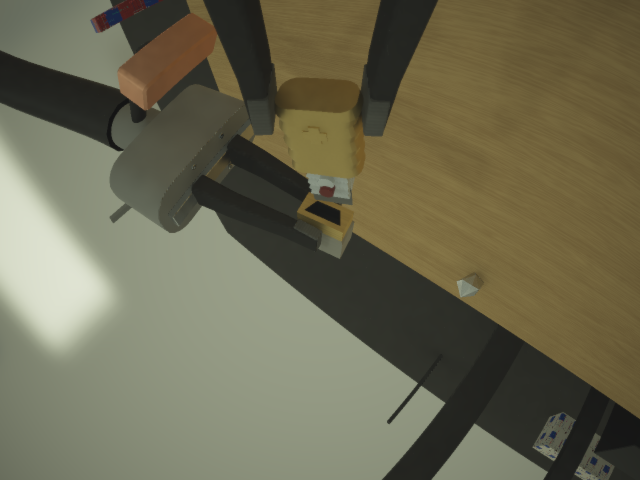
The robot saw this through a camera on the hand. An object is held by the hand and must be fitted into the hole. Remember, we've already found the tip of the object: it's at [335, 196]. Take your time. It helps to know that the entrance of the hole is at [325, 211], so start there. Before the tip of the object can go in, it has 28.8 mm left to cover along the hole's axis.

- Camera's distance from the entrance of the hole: 22.7 cm
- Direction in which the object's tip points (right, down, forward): [0.13, 0.39, 0.91]
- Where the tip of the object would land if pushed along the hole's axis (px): [333, 219]
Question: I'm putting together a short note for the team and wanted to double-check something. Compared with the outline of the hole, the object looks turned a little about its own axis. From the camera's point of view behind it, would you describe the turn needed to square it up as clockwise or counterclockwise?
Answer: Clockwise
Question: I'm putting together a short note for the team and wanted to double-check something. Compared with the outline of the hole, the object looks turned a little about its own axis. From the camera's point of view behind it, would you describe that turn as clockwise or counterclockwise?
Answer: Counterclockwise
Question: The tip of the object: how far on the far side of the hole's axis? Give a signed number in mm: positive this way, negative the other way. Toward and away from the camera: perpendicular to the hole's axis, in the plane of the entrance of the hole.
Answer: -6
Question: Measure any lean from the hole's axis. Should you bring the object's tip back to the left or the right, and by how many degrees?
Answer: The left, 8°
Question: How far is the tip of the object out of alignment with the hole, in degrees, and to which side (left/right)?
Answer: 8 degrees, right
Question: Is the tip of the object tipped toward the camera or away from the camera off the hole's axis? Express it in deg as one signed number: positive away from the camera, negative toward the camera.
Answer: 2
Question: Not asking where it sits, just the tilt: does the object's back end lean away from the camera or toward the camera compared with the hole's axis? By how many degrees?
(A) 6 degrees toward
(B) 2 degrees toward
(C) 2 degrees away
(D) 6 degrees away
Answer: B
